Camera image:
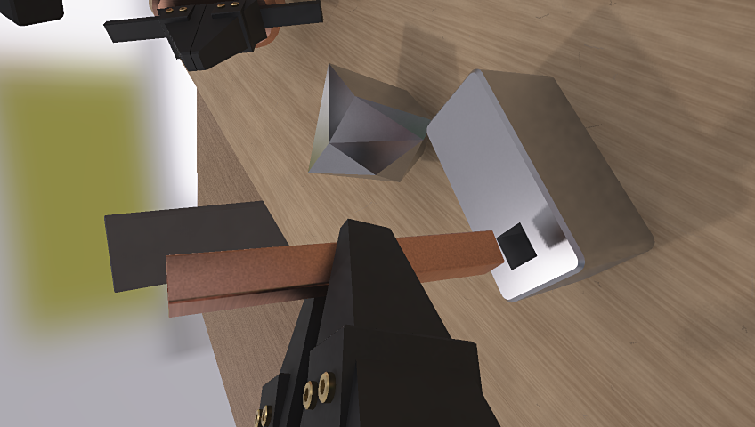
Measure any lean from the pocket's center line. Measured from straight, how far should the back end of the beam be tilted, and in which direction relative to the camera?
4°, toward the camera
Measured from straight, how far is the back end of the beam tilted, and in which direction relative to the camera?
4°, away from the camera
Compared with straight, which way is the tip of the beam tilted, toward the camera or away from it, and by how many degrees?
Toward the camera, 4°
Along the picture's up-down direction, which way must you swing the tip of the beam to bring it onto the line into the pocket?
Upward
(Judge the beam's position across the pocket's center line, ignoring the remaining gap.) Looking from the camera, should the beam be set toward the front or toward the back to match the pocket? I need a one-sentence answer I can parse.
It should be set toward the back.
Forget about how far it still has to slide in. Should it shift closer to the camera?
No
